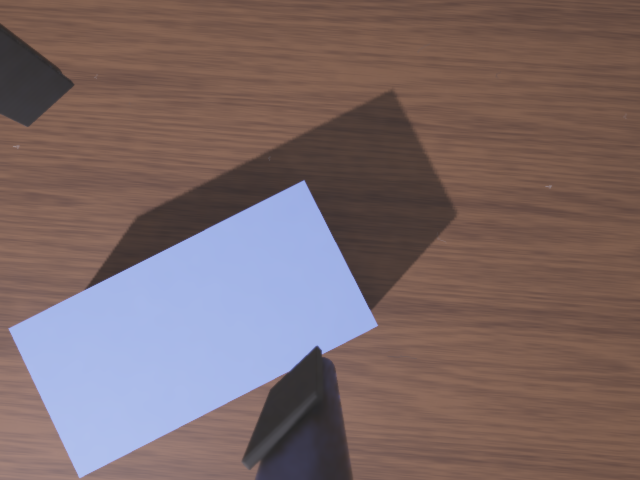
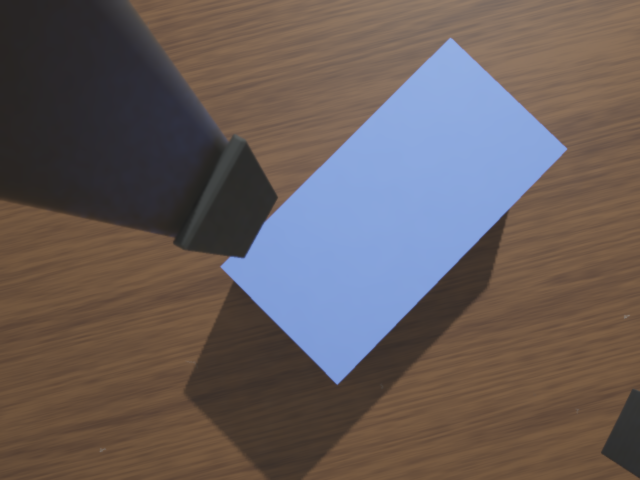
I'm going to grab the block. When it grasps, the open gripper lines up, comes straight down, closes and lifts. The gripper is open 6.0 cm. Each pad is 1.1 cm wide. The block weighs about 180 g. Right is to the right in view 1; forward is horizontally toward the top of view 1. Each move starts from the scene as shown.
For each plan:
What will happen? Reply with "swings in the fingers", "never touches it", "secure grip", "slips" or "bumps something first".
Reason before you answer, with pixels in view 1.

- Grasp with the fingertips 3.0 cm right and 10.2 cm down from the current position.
Open fingertips: (275, 189) and (390, 313)
Their height above the table: 1.5 cm
Way in: clear.
The fingers overlap it by 2.2 cm from their tips.
They meet a corner or a slope.
That's too steep for friction to hold.
Answer: slips

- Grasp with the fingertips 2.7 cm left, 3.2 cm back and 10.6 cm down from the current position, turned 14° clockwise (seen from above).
Open fingertips: (135, 267) and (214, 414)
Their height above the table: 1.1 cm
Way in: clear.
The fingers overlap it by 2.7 cm from their tips.
Width at the pads: 5.0 cm
Once gripped, the pads press on it head-on.
Weight: about 180 g
Center of mass: (206, 321), 1.5 cm horizontally from the middle of where it's gripped
The pads can hold that.
Answer: secure grip

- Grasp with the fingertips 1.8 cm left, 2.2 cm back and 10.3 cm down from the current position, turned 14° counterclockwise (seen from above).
Open fingertips: (128, 268) and (269, 360)
Their height above the table: 1.5 cm
Way in: a finger hits the block at (274, 361).
Answer: bumps something first

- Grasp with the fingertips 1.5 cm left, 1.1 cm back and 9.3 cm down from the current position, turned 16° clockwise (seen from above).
Open fingertips: (162, 205) and (240, 364)
Their height above the table: 2.4 cm
Way in: a finger hits the block at (250, 367).
Answer: bumps something first
